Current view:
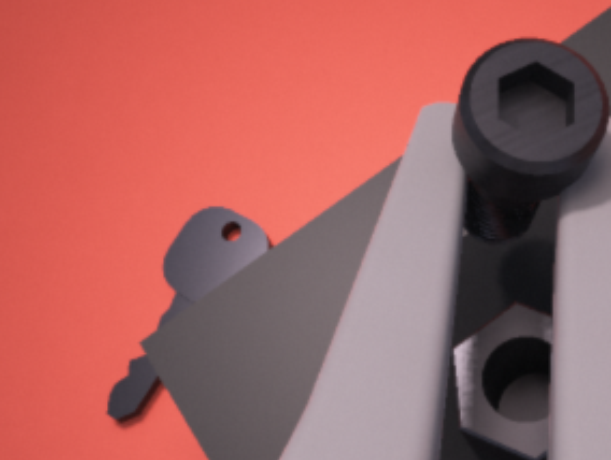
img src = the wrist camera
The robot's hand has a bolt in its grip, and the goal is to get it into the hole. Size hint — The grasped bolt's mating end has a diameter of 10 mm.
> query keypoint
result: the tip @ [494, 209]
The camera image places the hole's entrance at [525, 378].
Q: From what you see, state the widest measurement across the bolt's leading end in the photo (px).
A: 76
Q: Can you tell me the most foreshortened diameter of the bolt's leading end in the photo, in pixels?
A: 70
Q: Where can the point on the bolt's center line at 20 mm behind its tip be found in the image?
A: [518, 147]
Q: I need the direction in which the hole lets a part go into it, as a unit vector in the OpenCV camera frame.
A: [0.22, 0.42, 0.88]
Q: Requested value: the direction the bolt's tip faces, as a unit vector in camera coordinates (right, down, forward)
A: [-0.04, 0.37, 0.93]
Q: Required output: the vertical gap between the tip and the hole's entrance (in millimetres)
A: 1.3
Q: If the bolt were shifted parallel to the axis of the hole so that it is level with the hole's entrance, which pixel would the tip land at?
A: [495, 213]
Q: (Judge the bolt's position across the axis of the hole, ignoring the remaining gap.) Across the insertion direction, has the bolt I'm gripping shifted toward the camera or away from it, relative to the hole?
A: It has shifted away from the camera.
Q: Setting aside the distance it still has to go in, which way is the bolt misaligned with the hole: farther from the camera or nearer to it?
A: Farther
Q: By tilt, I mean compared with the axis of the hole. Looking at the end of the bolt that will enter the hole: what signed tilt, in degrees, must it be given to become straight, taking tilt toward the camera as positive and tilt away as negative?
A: 7°
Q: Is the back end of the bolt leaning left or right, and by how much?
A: Right, 13°
